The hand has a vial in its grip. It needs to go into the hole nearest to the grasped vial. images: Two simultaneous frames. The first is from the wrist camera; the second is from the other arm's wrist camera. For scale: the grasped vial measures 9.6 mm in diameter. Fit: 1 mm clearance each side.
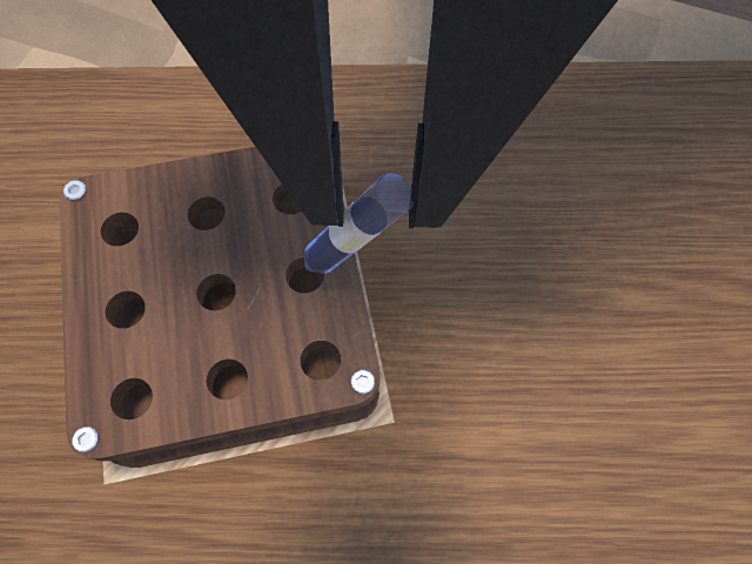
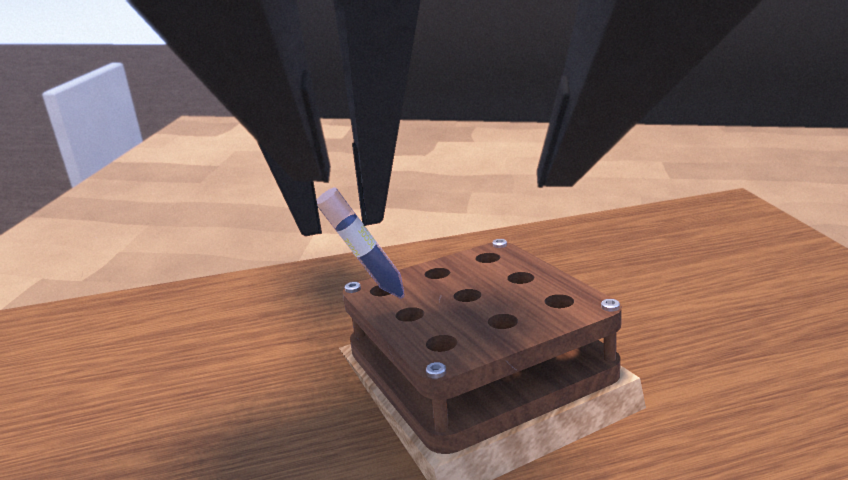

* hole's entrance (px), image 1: (304, 275)
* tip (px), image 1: (309, 266)
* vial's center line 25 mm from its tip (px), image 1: (345, 235)
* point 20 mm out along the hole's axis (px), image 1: (297, 247)
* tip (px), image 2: (402, 296)
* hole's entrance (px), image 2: (409, 314)
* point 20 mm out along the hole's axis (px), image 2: (404, 268)
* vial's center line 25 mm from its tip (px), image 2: (366, 249)
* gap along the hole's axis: 8.1 mm
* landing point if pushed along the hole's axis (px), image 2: (404, 314)
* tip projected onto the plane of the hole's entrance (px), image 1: (311, 277)
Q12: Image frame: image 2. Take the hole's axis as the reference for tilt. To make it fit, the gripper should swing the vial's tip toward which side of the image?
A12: Left
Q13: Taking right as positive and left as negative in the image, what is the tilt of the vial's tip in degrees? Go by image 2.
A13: 27°
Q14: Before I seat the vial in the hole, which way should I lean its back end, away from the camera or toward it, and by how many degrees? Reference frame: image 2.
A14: Away from the camera, by 4 degrees.
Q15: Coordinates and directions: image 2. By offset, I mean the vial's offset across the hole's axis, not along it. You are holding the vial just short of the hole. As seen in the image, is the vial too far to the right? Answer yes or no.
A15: No
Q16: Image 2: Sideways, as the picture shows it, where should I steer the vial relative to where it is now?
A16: Further right
